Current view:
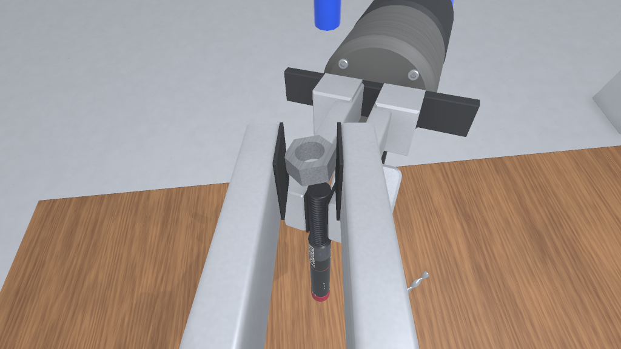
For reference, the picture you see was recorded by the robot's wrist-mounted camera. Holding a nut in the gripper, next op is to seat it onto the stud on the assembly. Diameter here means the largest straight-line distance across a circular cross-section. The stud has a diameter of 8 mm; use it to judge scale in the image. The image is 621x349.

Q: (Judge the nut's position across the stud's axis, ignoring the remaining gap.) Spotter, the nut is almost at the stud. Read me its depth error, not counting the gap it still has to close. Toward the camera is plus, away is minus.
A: +2.3 mm

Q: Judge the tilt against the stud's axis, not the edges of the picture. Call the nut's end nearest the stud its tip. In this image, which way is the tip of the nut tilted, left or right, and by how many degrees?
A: Right, 5 degrees

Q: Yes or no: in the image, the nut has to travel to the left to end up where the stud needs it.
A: No
